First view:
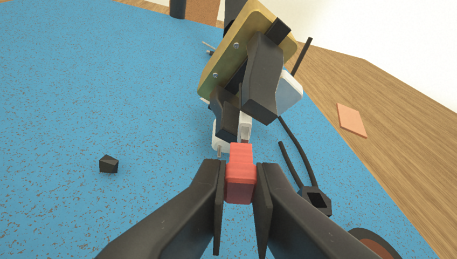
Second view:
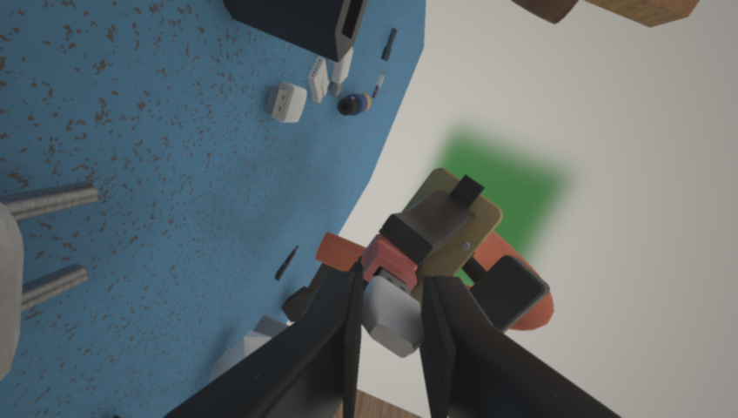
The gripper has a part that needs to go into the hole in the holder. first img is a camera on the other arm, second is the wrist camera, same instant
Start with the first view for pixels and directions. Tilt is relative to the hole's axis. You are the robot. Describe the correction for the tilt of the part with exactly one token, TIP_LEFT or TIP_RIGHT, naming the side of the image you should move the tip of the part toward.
TIP_RIGHT

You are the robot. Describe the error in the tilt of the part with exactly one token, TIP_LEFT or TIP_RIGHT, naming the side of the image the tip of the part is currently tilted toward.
TIP_LEFT

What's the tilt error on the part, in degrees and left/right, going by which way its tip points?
2° left

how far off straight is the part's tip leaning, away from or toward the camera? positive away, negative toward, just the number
-4°

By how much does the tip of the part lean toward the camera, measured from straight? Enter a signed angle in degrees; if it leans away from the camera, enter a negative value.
4°

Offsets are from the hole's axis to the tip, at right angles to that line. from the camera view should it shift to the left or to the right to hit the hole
to the left
